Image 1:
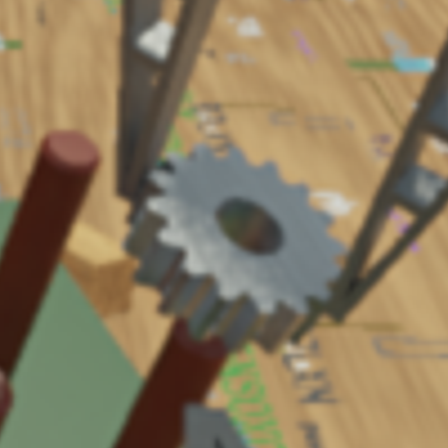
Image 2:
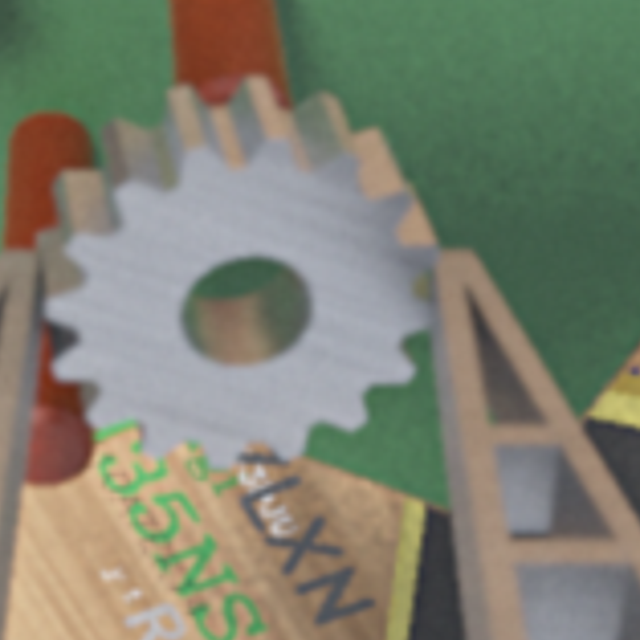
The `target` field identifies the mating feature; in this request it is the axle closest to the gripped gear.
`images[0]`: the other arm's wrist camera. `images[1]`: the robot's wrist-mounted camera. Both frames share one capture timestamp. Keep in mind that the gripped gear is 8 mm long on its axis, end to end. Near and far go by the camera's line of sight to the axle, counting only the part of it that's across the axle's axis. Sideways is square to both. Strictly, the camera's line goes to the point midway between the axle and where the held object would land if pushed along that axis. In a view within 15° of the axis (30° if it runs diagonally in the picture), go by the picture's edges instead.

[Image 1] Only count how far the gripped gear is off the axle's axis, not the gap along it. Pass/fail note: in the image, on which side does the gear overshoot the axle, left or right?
Left
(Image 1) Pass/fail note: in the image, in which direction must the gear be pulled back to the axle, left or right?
Right
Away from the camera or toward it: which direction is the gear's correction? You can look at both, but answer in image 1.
Away from the camera.
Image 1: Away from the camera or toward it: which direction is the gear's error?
Toward the camera.
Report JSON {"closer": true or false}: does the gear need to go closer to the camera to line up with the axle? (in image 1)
{"closer": false}
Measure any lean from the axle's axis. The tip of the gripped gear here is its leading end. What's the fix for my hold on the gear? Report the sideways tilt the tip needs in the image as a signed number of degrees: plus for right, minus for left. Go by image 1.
6.1°
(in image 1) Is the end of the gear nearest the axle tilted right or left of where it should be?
left
